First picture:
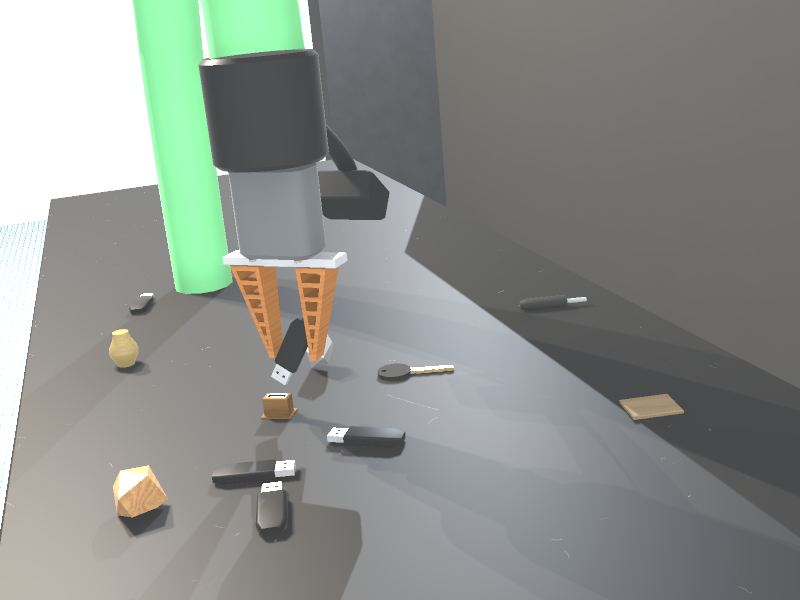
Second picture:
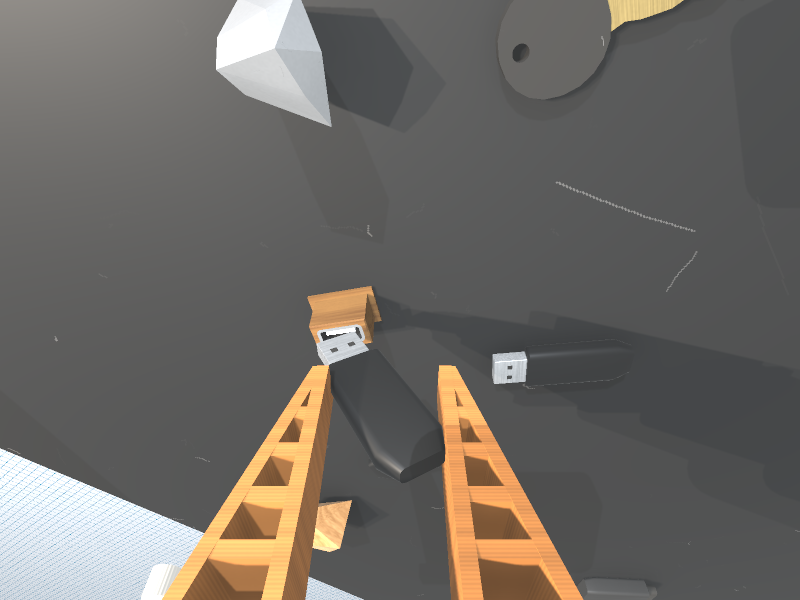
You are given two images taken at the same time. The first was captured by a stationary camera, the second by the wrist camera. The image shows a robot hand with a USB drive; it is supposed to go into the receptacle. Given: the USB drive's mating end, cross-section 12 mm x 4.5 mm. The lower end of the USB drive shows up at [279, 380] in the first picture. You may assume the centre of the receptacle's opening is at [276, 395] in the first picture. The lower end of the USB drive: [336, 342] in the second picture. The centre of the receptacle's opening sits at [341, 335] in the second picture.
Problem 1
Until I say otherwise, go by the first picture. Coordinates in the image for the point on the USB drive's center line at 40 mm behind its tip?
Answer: [300, 333]
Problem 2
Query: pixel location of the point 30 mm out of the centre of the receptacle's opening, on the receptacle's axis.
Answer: [271, 356]
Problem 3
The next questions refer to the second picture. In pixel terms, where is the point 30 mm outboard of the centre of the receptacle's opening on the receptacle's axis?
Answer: [329, 411]
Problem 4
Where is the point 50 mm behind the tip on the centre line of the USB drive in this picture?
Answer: [423, 466]
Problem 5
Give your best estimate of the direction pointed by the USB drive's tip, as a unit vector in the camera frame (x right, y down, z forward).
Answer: [-0.48, -0.45, 0.75]
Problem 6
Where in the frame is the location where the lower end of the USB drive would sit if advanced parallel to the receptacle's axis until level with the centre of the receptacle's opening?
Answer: [339, 321]
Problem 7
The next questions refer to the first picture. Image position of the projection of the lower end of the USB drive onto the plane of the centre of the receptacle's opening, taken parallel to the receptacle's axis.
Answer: [280, 392]
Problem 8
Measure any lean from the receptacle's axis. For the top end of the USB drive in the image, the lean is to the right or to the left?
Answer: right
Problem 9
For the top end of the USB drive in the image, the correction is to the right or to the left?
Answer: left
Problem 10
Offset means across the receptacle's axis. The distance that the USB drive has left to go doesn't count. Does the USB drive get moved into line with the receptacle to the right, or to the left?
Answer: left
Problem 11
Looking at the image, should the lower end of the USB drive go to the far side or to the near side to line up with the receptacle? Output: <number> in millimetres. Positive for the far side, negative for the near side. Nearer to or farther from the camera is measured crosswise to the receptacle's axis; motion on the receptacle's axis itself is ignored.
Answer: -4.9
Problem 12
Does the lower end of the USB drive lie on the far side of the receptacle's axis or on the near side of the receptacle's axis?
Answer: Far side
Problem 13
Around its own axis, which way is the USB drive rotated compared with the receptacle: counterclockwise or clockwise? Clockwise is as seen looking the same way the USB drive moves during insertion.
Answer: Clockwise
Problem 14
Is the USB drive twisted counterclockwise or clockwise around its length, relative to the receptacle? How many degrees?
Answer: Clockwise, 11°
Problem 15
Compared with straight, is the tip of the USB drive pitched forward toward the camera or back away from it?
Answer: The tip is pitched back away from the camera.
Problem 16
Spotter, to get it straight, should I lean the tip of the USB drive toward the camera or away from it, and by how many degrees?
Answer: Toward the camera, 11°
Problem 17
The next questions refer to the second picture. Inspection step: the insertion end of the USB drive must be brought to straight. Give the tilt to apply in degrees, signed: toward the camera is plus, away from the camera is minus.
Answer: 13°
